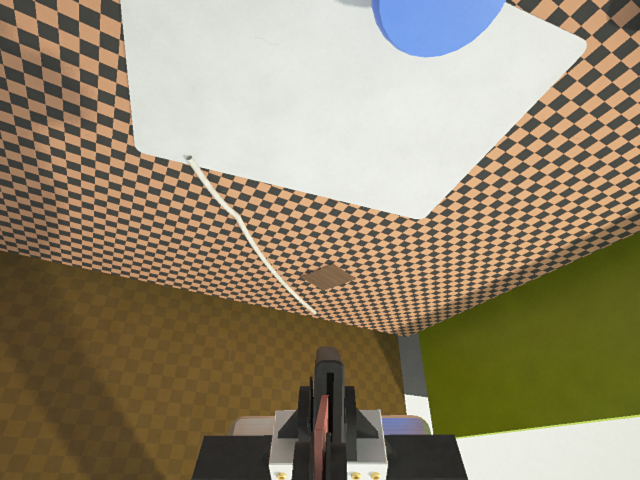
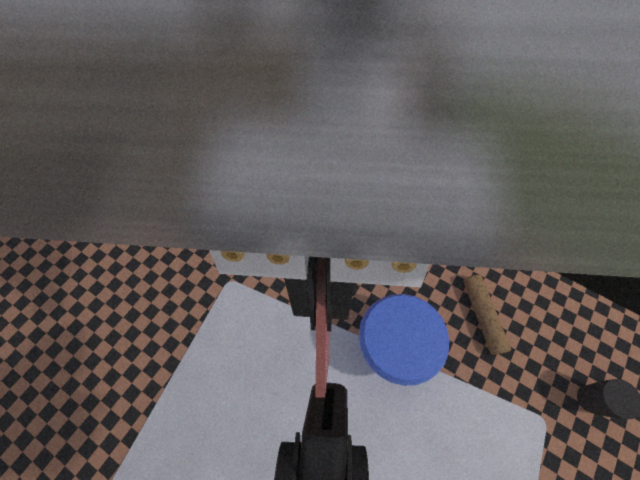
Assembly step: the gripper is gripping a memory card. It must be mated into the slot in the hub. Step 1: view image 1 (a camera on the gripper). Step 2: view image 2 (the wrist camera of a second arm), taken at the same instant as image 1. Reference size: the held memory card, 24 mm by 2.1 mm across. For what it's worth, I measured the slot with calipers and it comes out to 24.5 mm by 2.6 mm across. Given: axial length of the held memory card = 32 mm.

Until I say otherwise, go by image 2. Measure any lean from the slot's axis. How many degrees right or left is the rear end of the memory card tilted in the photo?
3.6° left.
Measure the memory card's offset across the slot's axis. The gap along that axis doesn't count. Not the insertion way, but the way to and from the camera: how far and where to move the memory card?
4.9 mm farther from the camera
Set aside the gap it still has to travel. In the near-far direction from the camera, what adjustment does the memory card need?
Move it farther from the camera.
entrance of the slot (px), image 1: [329, 408]
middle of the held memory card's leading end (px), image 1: [324, 433]
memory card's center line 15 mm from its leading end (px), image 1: [321, 452]
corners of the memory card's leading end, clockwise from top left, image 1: [321, 394], [328, 395], [326, 473], [320, 473]
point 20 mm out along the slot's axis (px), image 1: [331, 428]
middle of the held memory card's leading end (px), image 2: [323, 377]
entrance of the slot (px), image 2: [328, 405]
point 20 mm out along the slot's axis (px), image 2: [334, 332]
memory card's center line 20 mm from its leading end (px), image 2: [324, 299]
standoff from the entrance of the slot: 9.6 mm
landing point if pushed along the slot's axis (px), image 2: [320, 414]
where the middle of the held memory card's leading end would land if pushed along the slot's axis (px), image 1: [323, 423]
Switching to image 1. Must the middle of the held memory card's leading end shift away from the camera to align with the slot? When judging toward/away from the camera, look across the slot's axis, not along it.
no
